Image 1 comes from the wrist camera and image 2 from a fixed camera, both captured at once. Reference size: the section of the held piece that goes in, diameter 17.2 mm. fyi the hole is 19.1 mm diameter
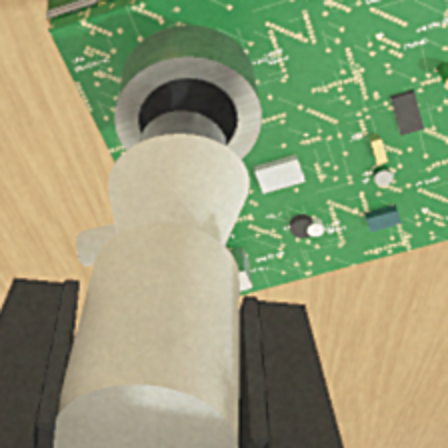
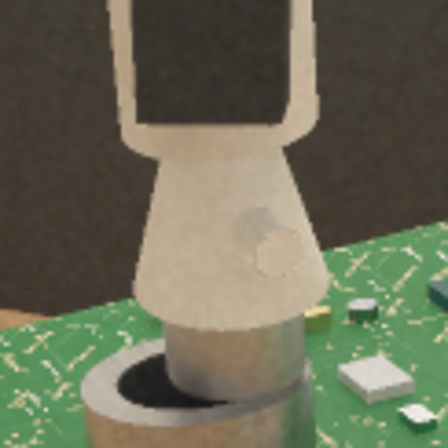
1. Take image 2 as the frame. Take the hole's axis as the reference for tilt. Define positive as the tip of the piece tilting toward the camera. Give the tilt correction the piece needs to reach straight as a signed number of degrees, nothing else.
4
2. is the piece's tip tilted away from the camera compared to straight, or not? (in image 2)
yes
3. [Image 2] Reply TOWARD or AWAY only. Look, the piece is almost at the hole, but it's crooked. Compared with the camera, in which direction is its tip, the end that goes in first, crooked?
AWAY
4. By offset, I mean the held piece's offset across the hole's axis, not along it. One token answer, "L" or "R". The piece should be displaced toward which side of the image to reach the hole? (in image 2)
L
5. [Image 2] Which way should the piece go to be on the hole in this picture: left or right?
left
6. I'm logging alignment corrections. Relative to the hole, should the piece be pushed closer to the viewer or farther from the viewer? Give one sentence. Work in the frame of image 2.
It should be pushed farther from the viewer.
